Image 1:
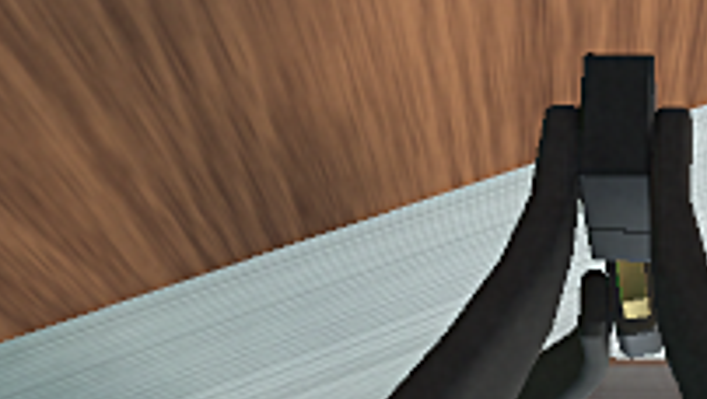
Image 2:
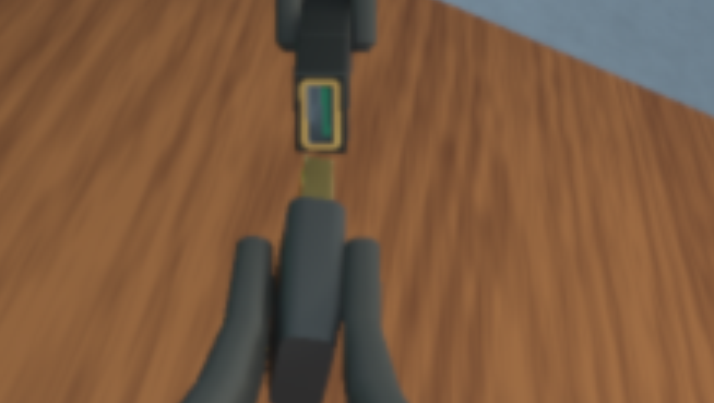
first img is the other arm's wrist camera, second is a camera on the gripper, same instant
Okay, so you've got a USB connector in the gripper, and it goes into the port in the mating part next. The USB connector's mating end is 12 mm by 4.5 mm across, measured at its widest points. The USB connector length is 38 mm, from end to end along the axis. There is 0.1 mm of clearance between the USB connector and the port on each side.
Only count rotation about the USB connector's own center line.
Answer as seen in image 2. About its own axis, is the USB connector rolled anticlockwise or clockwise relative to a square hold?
Clockwise
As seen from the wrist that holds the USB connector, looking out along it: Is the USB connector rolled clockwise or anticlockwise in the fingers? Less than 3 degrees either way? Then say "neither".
Clockwise
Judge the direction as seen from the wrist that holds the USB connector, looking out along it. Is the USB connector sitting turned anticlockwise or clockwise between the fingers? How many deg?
Clockwise, 10 degrees
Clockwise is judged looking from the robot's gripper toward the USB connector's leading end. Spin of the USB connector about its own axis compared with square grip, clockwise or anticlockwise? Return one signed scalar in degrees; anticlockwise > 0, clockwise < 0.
-10
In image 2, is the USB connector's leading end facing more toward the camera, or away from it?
Away
